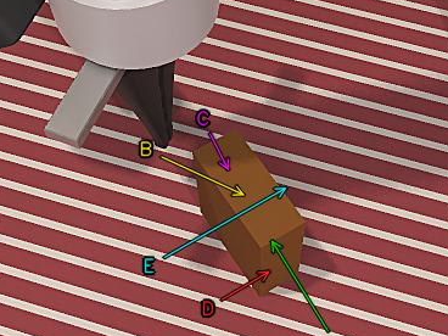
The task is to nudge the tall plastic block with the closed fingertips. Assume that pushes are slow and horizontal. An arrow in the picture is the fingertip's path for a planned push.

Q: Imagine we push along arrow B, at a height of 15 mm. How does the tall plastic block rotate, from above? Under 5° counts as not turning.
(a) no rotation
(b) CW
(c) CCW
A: b
